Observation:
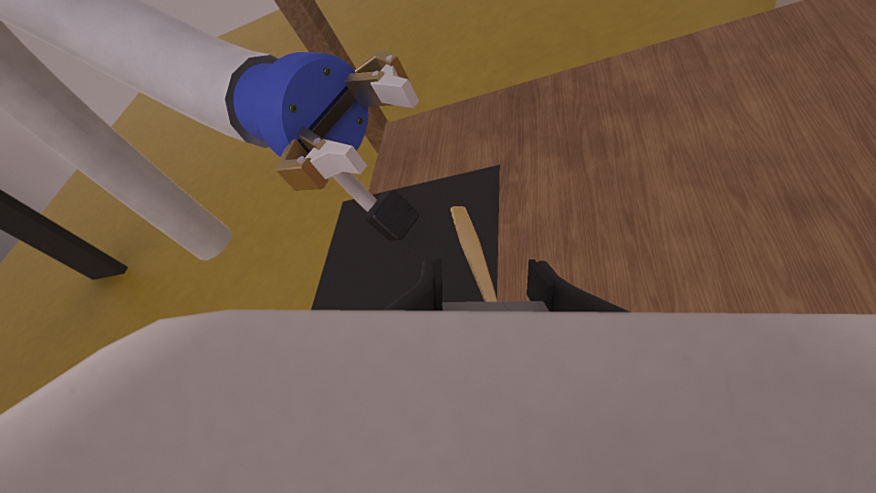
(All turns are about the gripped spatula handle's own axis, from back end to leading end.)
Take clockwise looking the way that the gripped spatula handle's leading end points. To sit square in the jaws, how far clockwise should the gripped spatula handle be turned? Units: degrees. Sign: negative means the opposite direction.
0
